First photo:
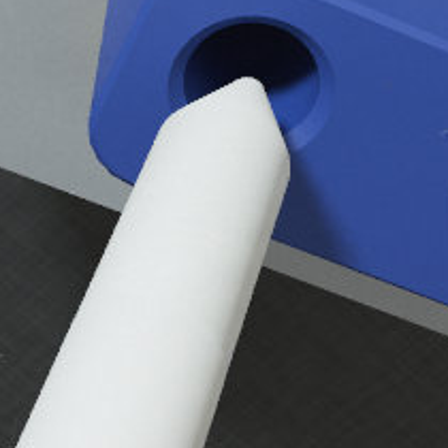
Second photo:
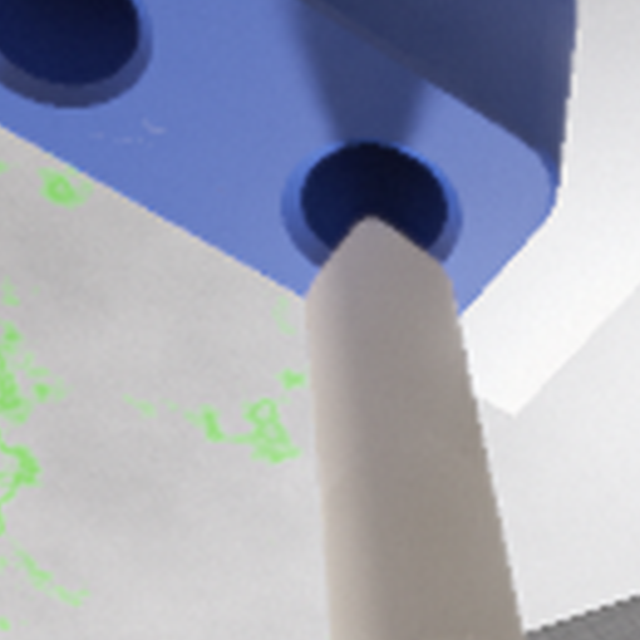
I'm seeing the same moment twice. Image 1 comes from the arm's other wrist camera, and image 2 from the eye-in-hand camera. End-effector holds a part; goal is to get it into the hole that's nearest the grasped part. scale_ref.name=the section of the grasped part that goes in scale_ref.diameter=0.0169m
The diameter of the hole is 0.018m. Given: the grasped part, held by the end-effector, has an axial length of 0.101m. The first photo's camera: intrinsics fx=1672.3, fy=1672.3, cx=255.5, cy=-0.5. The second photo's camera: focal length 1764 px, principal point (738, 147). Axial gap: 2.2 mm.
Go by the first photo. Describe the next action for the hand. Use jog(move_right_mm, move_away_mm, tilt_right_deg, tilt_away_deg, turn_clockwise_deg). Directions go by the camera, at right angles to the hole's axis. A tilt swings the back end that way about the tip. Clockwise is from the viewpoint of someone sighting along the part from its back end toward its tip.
jog(0.4, 1.2, 12, -4, 0)
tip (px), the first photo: (248, 91)
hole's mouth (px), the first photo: (251, 90)
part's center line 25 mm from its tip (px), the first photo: (203, 208)
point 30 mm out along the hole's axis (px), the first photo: (252, 221)
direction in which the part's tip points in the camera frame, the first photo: [0.21, -0.50, 0.84]
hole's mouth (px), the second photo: (372, 214)
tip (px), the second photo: (370, 233)
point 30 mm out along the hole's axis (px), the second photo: (330, 372)
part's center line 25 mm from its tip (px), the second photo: (388, 357)
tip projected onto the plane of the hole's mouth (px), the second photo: (373, 222)
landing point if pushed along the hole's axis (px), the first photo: (248, 82)
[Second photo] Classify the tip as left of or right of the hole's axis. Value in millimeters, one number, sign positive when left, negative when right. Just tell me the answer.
-0.4
